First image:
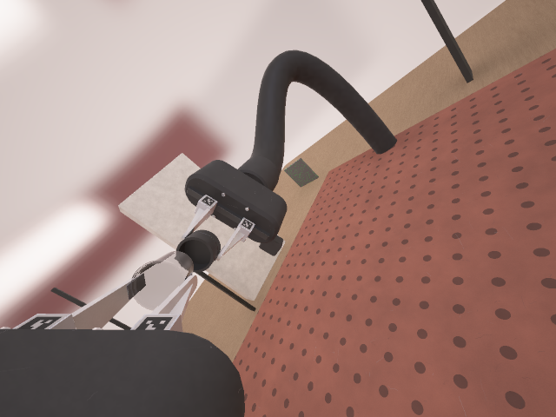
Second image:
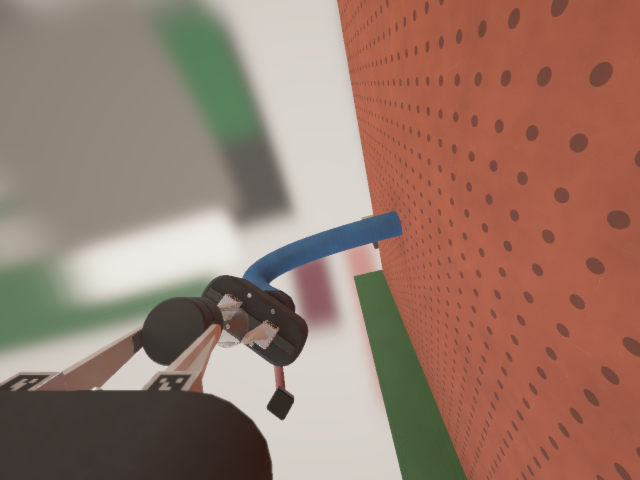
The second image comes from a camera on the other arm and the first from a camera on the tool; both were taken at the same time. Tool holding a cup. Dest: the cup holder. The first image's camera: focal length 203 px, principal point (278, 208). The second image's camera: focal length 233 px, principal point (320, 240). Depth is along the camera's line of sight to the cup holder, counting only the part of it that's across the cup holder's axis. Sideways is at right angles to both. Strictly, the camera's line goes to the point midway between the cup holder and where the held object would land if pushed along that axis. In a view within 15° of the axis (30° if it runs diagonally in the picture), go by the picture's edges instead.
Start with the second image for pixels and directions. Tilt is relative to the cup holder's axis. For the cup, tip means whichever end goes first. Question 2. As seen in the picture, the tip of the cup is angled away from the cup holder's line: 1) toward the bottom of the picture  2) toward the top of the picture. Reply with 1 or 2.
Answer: 2
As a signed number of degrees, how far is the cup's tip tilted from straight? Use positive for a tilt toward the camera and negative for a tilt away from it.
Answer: -4°
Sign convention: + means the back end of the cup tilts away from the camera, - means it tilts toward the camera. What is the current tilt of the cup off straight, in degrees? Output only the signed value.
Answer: -4
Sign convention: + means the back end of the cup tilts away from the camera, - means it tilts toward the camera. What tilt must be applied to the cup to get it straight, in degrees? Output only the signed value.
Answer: +4
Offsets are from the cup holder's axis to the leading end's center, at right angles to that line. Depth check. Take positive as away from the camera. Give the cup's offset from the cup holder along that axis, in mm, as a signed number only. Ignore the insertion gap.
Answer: +3.6
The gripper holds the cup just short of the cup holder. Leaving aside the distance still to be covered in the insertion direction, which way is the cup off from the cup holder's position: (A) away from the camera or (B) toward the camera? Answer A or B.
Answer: A
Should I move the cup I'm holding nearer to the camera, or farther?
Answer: I should move it nearer.
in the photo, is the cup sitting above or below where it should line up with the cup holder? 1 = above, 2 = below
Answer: 2
